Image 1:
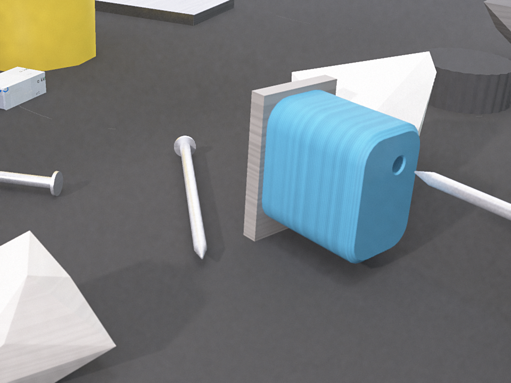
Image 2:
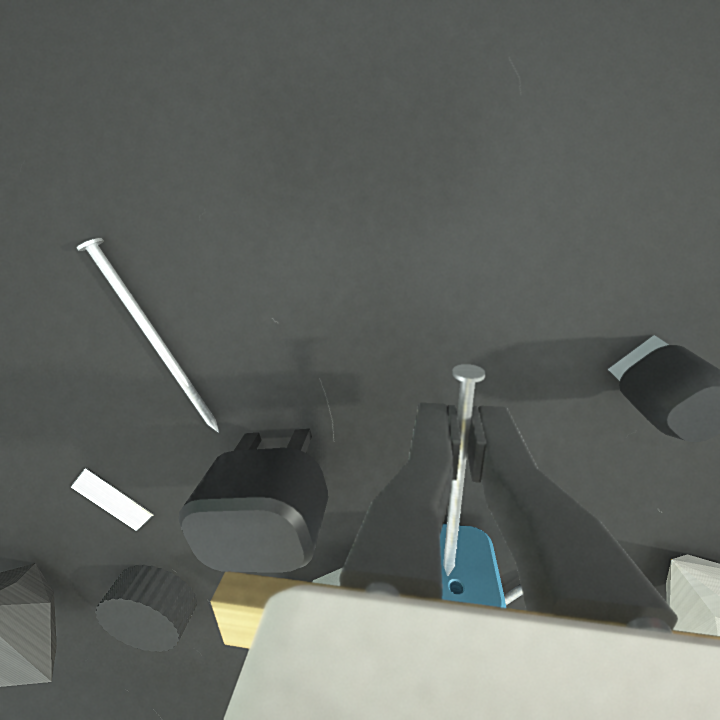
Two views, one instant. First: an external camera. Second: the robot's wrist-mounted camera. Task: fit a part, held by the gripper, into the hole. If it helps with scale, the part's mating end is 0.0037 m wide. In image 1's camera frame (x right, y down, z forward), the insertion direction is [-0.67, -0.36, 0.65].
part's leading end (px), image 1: (414, 171)
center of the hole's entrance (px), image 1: (399, 165)
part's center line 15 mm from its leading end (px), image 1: (463, 192)
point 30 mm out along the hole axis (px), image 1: (499, 207)
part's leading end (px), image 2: (447, 575)
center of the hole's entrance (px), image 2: (456, 586)
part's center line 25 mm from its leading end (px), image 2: (452, 524)
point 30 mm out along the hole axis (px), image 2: (463, 525)
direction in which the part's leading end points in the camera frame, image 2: [0.04, 0.90, 0.43]
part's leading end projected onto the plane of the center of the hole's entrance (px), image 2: (447, 581)
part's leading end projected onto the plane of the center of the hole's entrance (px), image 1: (405, 167)

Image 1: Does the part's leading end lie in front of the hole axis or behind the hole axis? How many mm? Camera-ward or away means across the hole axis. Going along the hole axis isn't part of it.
3 mm behind

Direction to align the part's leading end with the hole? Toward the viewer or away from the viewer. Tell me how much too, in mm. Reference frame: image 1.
3 mm toward

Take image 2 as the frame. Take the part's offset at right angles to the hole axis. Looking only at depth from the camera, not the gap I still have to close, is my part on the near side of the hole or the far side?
It's on the far side.

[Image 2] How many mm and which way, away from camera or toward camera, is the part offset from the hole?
1 mm away from the camera.
